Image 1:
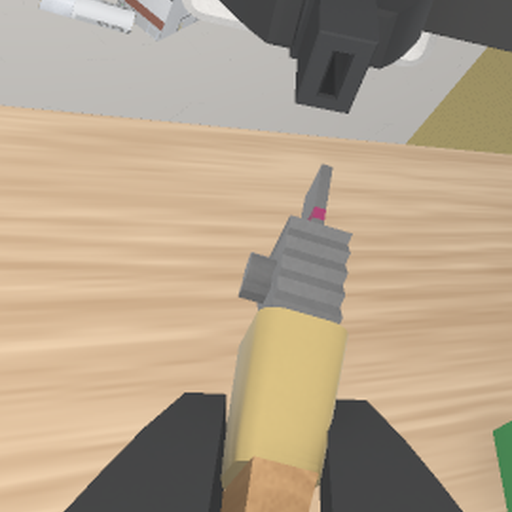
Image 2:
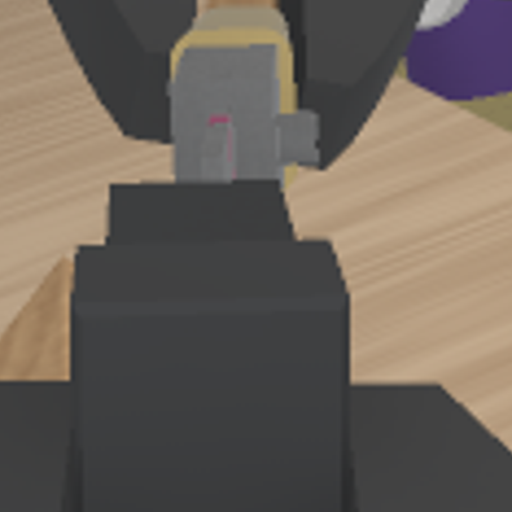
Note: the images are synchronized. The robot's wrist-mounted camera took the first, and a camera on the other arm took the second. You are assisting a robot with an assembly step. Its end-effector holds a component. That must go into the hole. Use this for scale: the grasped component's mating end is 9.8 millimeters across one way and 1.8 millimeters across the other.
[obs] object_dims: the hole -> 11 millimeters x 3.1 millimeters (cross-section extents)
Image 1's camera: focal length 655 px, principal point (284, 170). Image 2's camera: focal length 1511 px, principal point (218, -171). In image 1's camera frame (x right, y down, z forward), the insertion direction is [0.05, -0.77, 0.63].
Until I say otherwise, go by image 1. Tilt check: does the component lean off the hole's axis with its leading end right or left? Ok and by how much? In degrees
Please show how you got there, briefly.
Leading end at (318, 181)
50 mm back along its center line: (263, 502)
If it were straight, that would be at (312, 511)
The difference has a component of 48.7 px left
At about 8.44 px/mm, that's 48.7 / 8.44 = 5.8 mm
Its back end leans asin(5.8 / 50) = 7° that way, so its leading end points right
=> right, 7°
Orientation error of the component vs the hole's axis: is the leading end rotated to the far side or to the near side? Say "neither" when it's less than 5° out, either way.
neither
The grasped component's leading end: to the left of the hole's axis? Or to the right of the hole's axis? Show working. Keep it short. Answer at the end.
Leading end at (318, 181), hole at (334, 76)
Gap along the axis ≈ 25.1 mm
Pushed straight in, it lands at (320, 79)
Its miss has a component of 14.2 px left
Scale that way ≈ 5.25 px/mm
Offset = 14.2 / 5.25 = 2.7 mm
=> left
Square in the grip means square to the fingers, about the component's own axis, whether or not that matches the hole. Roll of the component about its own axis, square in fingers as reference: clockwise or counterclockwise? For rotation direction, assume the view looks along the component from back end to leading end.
clockwise
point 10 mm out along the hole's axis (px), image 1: (334, 113)
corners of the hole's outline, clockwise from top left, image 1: (335, 52), (351, 56), (334, 97), (319, 94)
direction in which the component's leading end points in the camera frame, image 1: [0.16, -0.75, 0.65]
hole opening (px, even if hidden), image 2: (195, 318)
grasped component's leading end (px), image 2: (213, 211)
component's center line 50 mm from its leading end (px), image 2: (244, 64)
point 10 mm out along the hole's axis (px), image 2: (190, 262)
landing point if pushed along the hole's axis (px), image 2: (231, 339)
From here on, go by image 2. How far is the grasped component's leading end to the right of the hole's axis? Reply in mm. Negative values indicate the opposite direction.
2.2
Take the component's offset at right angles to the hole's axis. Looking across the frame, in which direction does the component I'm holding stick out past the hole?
To the right.
